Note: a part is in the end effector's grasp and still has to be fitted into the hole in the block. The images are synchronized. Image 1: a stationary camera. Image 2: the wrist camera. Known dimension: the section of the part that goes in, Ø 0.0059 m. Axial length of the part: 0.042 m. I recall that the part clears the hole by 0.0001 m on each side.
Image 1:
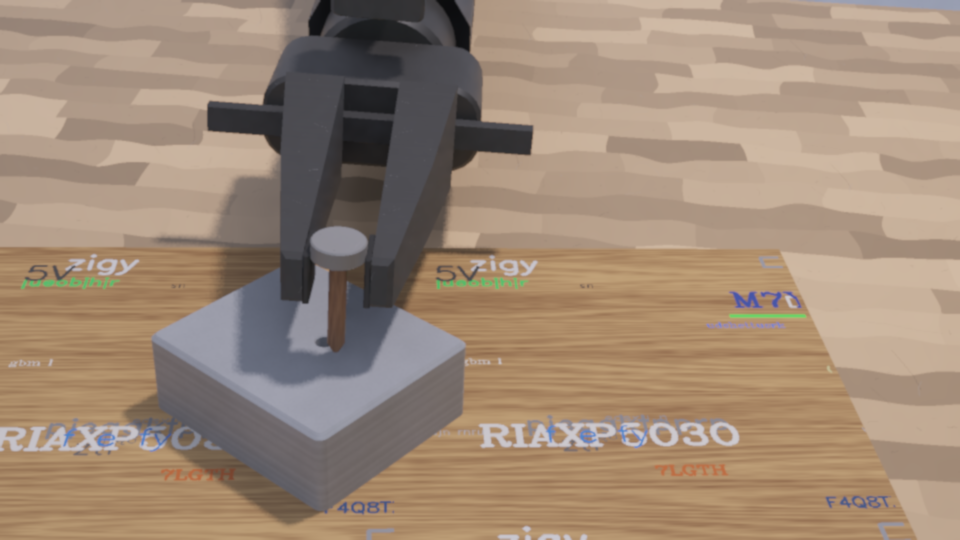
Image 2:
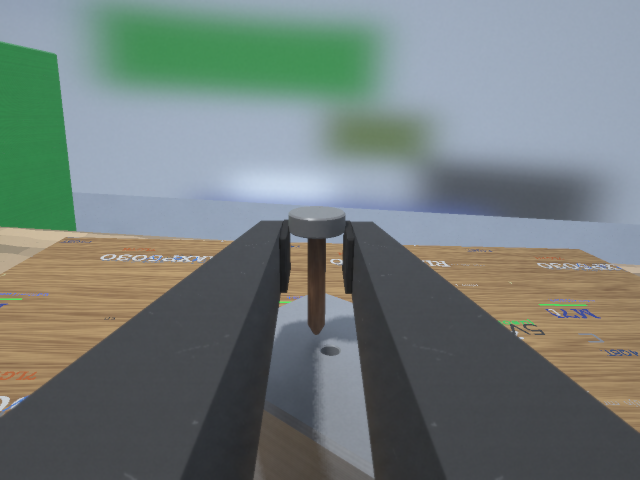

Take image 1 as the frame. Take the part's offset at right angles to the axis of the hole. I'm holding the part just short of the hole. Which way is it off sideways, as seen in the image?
Right.
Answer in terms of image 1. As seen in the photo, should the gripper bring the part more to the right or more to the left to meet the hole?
It should bring it more to the left.
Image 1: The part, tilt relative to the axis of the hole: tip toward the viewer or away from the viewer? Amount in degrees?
toward, 1 degree
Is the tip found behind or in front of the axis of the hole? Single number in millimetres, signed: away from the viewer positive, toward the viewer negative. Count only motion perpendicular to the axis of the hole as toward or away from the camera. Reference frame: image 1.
-8.1
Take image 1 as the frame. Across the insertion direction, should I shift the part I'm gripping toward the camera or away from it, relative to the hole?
I should shift it away from the camera.
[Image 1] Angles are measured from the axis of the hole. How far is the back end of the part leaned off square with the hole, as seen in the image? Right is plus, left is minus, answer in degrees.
2°
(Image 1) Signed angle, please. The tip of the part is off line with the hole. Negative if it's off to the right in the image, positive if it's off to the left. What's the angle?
2°
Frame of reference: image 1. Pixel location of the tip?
(335, 350)
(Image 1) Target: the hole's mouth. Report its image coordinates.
(324, 341)
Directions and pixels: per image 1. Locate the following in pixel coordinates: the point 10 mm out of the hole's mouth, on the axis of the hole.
(323, 316)
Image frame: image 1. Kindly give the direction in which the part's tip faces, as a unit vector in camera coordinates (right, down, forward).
[-0.08, 0.85, 0.52]
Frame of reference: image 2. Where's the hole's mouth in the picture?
(330, 350)
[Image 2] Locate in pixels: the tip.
(316, 333)
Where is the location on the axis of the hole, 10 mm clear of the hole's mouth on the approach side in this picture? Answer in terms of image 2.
(331, 322)
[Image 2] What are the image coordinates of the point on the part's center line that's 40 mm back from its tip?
(316, 219)
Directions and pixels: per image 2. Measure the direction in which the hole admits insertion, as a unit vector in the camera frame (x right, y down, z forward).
[-0.05, 0.96, 0.28]
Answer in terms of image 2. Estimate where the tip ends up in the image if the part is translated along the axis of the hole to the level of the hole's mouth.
(316, 337)
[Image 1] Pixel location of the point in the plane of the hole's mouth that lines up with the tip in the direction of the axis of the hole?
(335, 355)
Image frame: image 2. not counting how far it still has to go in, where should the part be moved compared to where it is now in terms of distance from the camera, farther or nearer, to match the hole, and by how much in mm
nearer, 7.4 mm
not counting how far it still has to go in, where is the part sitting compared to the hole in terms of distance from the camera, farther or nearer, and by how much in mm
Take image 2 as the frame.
farther, 7.4 mm
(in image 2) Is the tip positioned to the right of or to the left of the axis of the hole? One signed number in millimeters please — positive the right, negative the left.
-4.9
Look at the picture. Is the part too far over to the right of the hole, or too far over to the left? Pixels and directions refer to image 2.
left
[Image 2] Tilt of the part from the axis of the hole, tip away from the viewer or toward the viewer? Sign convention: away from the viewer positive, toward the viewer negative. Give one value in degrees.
1
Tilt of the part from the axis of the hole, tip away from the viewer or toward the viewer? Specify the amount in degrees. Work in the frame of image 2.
away, 1 degree
